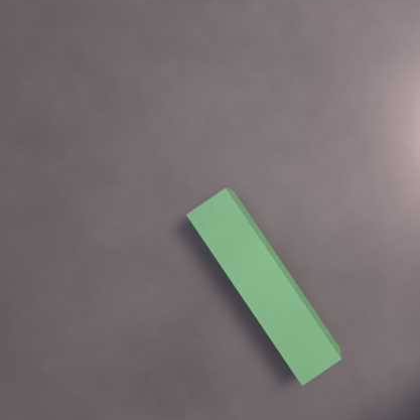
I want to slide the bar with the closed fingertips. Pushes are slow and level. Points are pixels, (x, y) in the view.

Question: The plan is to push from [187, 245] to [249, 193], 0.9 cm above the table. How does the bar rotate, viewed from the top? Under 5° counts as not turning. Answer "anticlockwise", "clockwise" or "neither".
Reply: clockwise
